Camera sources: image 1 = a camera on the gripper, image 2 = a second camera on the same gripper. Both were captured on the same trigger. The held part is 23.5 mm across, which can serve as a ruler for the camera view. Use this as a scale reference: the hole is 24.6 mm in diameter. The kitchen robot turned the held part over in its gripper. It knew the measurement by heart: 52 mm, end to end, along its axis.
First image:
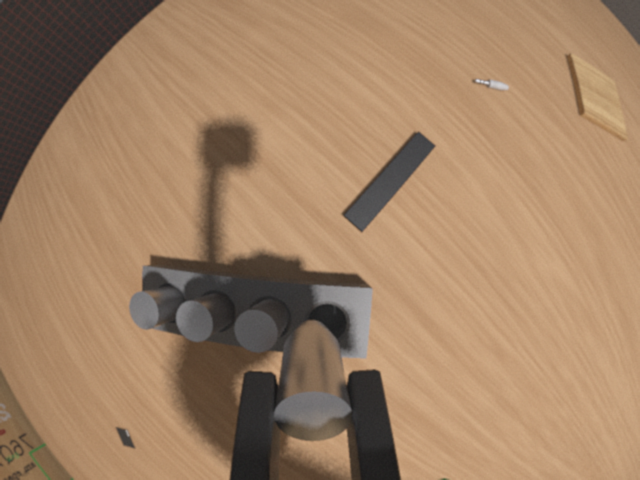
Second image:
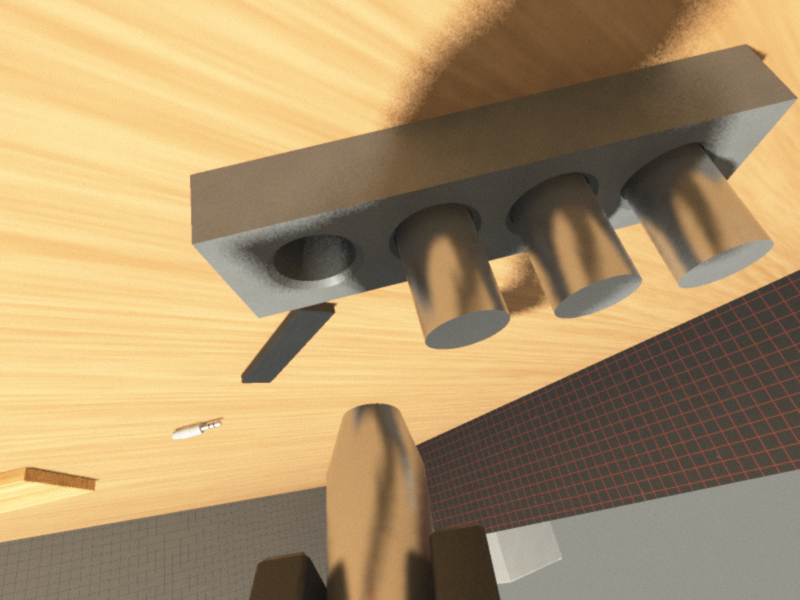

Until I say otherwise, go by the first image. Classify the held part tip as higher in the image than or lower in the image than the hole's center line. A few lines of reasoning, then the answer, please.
Leading end at (311, 334), hole at (327, 323)
Gap along the axis ≈ 46.5 mm
Pushed straight in, it lands at (317, 313)
Its miss has a component of 9.5 px up in the image
Scale that way ≈ 1.56 px/mm
Offset = 9.5 / 1.56 = 6.1 mm
Final answer: higher
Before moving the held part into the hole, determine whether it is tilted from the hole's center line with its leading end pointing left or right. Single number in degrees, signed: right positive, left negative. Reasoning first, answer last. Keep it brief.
Leading end at (311, 334)
50 mm back along its center line: (313, 413)
If it were straight, that would be at (297, 381)
The difference has a component of 14.2 px right
At about 3.35 px/mm, that's 14.2 / 3.35 = 4.2 mm
Its tail end leans asin(4.2 / 50) = 5° that way, so its leading end points left
Final answer: -5
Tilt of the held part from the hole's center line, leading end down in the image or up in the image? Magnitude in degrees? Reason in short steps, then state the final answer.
Leading end at (311, 334)
50 mm back along its center line: (313, 413)
If it were straight, that would be at (297, 381)
The difference has a component of 34.2 px down in the image
At about 2.78 px/mm, that's 34.2 / 2.78 = 12.3 mm
Its tail end leans asin(12.3 / 50) = 14° that way, so its leading end points up in the image
Final answer: up, 14°
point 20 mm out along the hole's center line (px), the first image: (326, 332)
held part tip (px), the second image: (371, 417)
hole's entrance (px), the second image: (316, 264)
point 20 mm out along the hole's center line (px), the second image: (327, 324)
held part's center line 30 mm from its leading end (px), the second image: (381, 546)
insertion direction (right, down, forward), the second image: [-0.23, -0.86, 0.45]
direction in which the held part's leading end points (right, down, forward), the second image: [-0.11, -0.75, 0.65]
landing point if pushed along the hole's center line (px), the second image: (340, 269)
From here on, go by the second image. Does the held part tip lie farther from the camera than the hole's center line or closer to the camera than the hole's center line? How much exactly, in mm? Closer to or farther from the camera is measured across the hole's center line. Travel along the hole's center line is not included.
farther, 4.9 mm
